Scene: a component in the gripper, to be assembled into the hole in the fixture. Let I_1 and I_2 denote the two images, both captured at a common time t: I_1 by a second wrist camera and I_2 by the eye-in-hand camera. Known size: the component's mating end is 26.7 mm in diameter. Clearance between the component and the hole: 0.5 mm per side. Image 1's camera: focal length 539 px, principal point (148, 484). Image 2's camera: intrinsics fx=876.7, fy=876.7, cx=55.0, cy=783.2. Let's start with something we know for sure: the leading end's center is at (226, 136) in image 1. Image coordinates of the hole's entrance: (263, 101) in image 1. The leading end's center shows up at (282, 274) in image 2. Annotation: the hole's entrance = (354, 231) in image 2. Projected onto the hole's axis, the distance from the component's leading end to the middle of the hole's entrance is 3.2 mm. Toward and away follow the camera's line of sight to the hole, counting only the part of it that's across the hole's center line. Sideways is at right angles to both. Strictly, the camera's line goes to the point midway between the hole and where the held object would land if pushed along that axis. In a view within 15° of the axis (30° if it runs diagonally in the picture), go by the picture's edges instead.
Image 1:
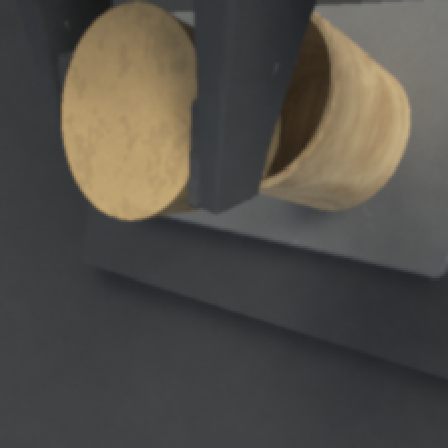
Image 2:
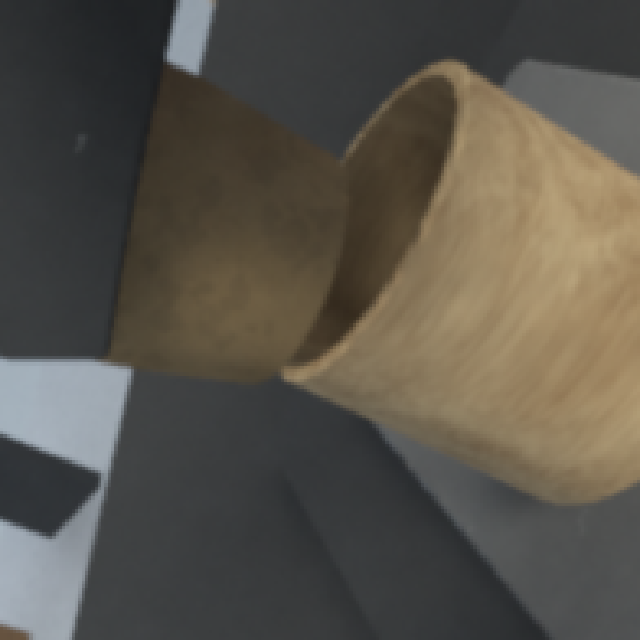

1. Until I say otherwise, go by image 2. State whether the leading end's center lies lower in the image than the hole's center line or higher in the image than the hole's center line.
Lower
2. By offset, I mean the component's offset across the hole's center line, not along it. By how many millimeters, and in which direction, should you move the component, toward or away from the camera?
5 mm toward the camera
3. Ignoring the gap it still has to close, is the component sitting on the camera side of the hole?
No
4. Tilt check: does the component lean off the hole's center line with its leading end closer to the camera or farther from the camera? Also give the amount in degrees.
7° farther
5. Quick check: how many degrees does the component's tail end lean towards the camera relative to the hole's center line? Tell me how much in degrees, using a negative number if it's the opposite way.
7
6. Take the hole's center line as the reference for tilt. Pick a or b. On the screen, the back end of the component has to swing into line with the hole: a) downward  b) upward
b
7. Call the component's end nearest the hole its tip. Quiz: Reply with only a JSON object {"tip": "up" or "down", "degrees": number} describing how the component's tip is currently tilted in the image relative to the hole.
{"tip": "up", "degrees": 6}
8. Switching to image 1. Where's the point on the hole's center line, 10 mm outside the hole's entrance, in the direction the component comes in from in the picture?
(235, 86)
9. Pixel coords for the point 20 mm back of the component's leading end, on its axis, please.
(171, 127)
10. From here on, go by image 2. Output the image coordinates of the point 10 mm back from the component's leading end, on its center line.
(203, 248)
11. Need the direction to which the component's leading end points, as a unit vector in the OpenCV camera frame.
[0.94, 0.10, 0.32]
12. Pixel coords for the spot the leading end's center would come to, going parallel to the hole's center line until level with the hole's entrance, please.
(306, 286)
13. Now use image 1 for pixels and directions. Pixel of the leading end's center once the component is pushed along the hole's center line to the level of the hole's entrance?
(235, 139)
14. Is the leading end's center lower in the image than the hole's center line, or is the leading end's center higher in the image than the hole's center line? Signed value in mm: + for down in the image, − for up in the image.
8
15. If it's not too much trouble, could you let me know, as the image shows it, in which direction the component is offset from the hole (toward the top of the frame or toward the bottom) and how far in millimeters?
Toward the bottom of the frame, 8 mm
